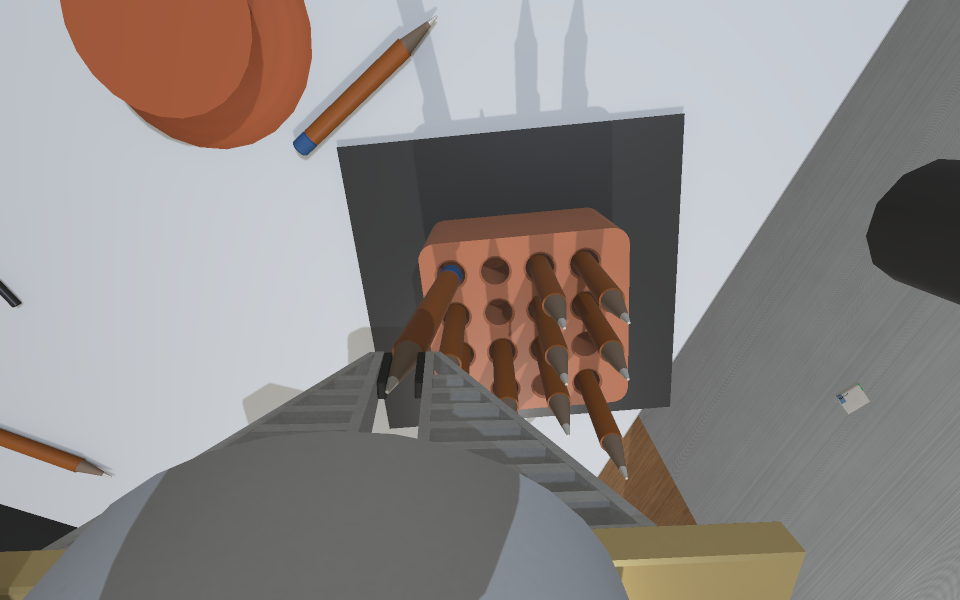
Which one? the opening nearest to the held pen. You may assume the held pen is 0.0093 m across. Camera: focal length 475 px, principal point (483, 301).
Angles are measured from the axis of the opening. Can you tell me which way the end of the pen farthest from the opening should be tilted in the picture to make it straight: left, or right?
Right
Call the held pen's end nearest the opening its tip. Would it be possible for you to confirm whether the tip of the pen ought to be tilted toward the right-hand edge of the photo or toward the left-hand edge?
It ought to be tilted toward the left-hand edge.
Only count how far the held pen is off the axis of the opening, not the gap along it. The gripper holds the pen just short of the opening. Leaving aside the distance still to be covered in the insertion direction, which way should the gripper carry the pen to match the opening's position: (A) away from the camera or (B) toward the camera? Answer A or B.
A
